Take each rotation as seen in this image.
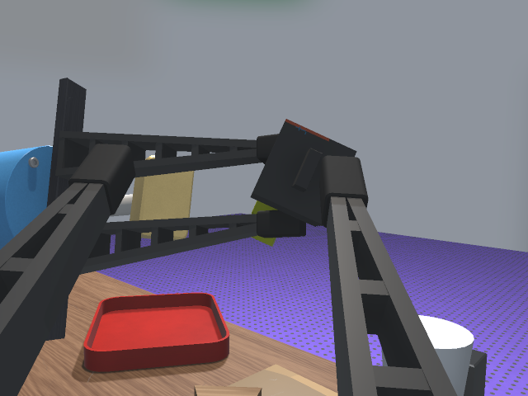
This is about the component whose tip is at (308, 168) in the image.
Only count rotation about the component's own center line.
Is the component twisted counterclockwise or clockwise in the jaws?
Clockwise
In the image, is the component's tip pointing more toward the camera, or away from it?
Toward
